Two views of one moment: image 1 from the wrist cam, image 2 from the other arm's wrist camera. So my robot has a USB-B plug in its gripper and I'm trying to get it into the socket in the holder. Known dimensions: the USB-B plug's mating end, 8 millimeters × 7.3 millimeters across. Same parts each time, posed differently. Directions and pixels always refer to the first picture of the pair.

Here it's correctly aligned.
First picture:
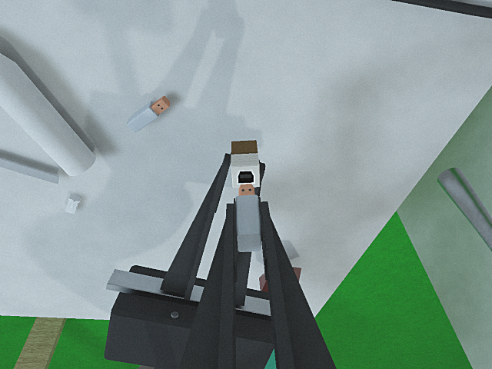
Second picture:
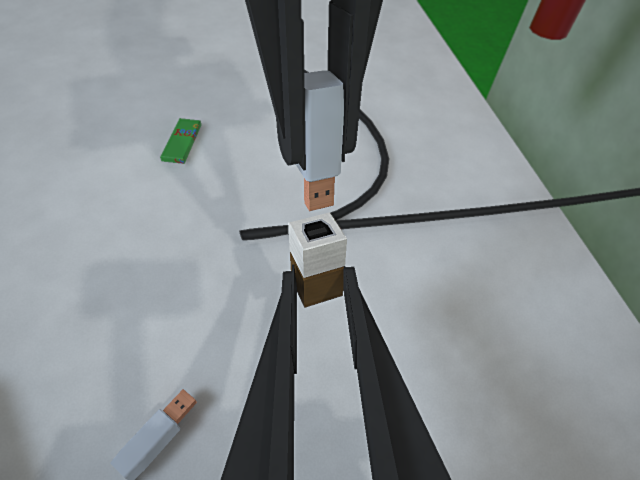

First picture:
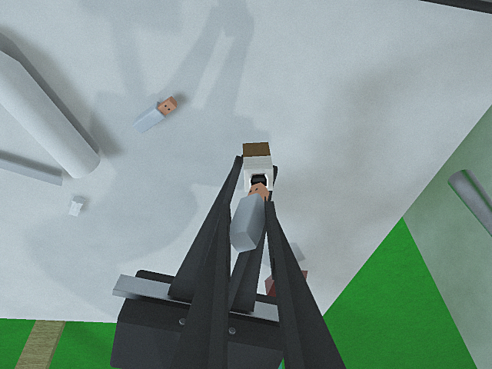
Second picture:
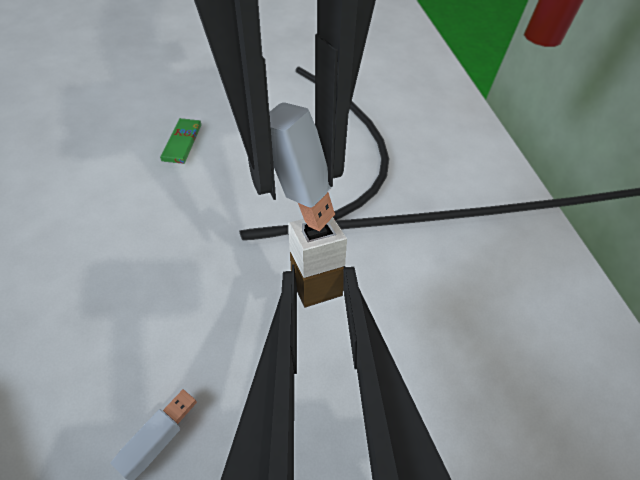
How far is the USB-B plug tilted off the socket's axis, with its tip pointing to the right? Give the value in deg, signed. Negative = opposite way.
+15
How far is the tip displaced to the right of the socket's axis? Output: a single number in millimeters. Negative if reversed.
-0.1
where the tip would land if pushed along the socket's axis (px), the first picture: (258, 183)
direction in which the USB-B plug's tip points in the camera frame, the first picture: [0.22, -0.56, 0.80]

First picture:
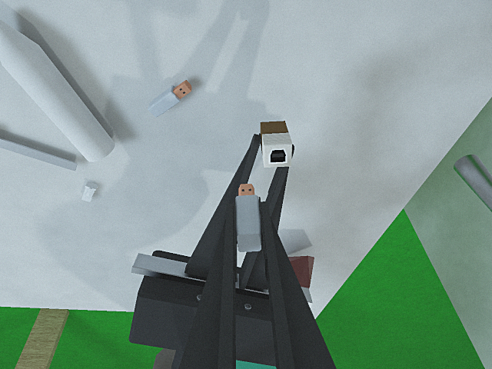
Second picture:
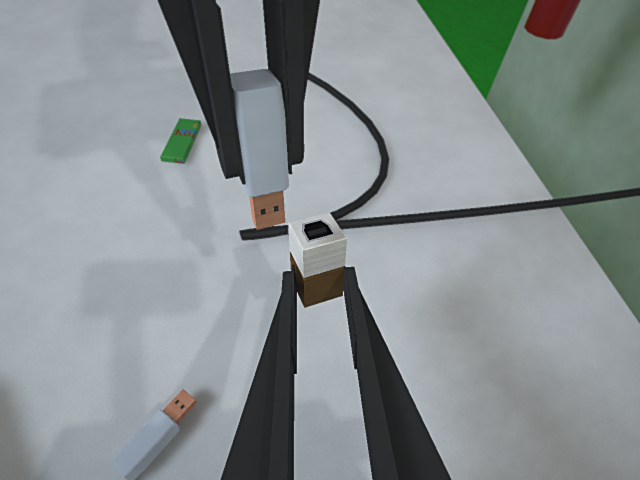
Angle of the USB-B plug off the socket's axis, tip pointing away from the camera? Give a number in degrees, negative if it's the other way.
+1
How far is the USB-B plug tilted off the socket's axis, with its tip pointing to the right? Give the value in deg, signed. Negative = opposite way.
0
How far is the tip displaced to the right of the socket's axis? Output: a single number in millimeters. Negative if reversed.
-18.9
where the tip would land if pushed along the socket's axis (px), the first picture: (245, 171)
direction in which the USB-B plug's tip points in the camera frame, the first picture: [-0.04, -0.57, 0.82]

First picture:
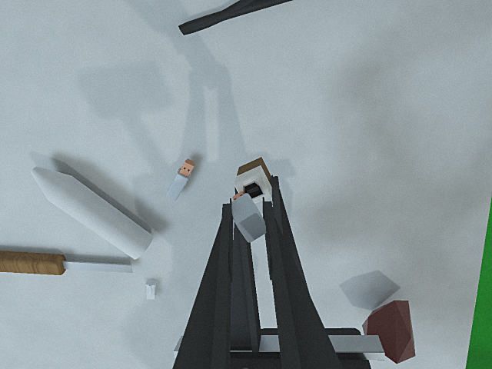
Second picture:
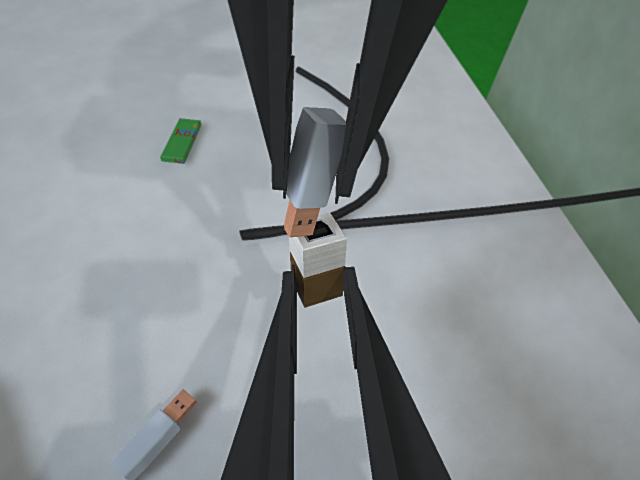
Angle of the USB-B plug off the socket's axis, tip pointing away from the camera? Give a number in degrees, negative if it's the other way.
+8
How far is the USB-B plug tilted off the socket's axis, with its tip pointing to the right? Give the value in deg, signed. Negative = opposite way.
-11
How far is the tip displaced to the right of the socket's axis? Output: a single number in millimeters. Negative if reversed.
-5.5
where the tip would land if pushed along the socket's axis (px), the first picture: (241, 197)
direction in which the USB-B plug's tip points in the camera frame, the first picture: [-0.15, -0.25, 0.96]
